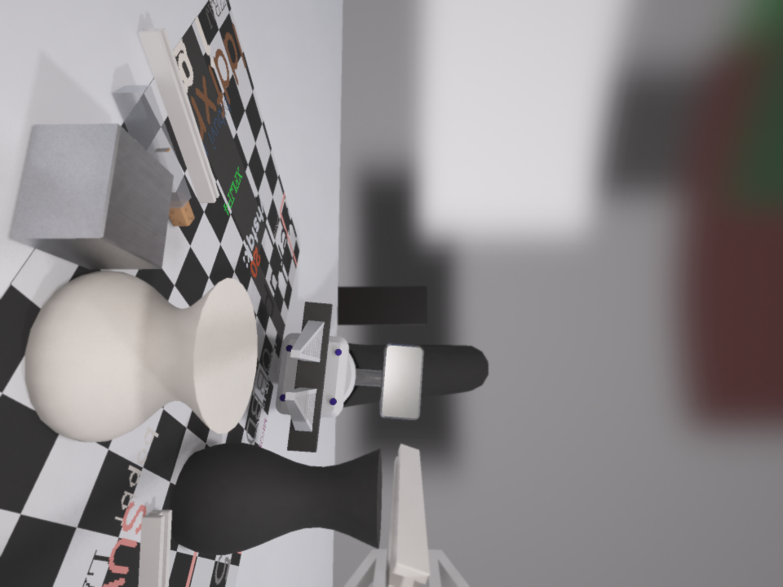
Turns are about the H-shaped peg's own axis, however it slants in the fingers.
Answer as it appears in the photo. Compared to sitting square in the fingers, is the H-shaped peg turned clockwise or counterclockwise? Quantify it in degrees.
clockwise, 19°

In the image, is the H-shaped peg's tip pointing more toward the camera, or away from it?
away

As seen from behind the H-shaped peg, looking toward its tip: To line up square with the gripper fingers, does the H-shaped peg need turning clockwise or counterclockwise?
counterclockwise
